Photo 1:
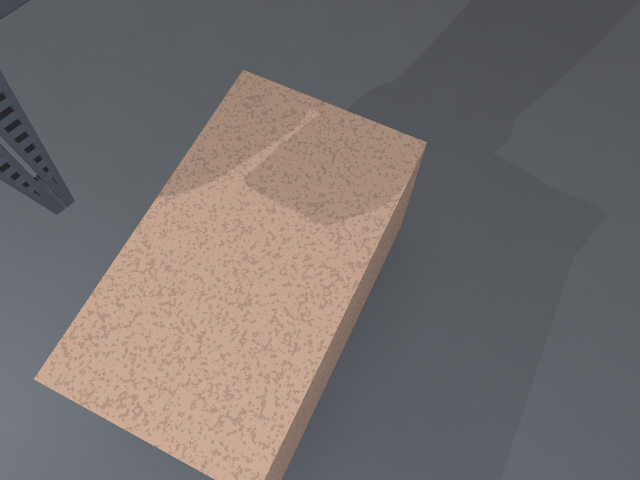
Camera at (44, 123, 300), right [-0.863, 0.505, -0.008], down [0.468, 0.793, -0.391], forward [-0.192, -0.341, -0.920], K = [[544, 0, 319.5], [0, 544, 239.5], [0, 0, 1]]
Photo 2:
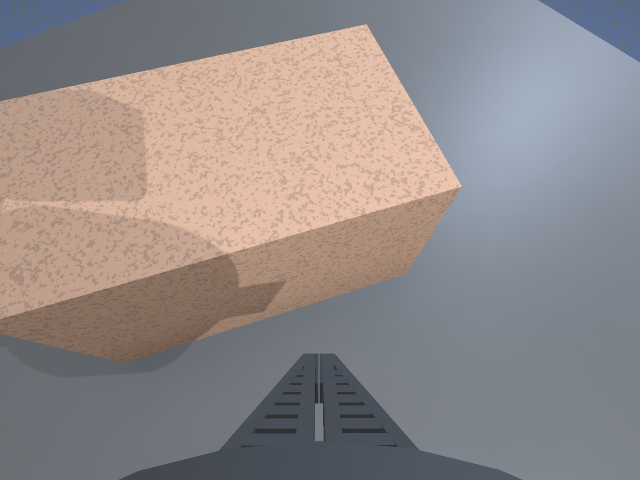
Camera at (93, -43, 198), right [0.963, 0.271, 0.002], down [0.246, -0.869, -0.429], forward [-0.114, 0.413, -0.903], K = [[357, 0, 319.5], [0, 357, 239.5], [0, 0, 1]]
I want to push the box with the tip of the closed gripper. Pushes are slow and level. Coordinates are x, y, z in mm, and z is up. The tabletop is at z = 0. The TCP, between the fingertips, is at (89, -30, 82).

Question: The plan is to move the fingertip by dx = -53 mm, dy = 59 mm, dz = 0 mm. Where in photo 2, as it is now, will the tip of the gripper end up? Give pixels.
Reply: (230, 174)

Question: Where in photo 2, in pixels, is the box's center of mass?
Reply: (237, 204)

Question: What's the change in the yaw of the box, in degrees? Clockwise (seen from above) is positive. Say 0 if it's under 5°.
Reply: 0

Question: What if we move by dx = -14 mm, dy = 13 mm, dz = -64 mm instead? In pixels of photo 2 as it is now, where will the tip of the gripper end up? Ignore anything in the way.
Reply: (299, 343)

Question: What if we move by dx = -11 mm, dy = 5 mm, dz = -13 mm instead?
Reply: (292, 342)

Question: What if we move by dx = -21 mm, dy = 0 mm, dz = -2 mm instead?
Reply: (255, 346)

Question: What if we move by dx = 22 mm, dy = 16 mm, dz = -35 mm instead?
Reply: (382, 348)

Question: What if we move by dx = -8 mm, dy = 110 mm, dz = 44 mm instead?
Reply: (386, 2)

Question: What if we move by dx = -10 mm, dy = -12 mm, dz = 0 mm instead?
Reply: (274, 393)

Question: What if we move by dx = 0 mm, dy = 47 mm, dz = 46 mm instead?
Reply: (370, 149)
